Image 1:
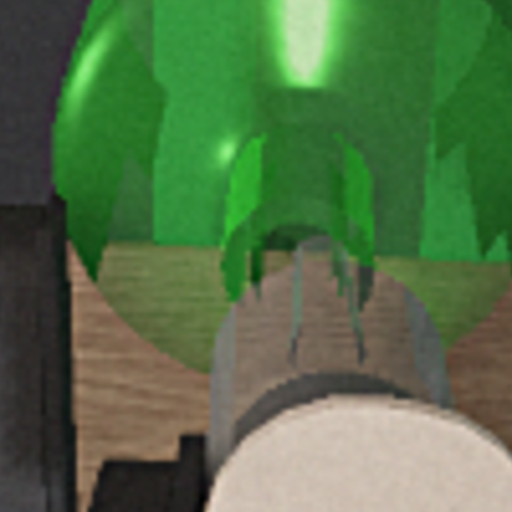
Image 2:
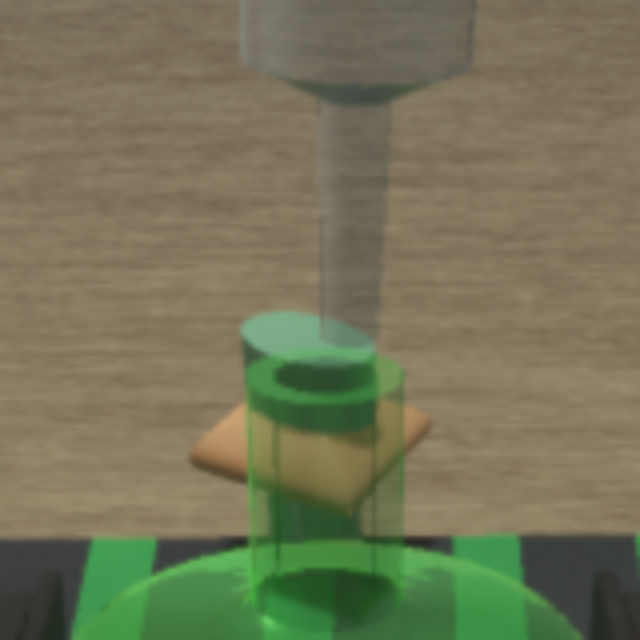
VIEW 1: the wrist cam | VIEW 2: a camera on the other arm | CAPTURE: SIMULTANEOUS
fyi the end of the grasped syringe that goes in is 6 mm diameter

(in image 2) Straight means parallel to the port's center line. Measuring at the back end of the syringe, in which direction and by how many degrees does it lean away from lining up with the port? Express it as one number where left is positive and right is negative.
-1.6°
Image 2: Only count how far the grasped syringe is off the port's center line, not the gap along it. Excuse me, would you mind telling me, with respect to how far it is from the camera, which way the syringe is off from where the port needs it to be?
Too far from the camera
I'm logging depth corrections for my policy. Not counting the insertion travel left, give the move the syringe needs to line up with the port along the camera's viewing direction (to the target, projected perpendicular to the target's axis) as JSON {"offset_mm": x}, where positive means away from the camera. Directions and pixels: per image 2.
{"offset_mm": -1.8}
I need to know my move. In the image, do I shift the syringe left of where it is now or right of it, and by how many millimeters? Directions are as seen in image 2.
Left of it, 2.0 mm
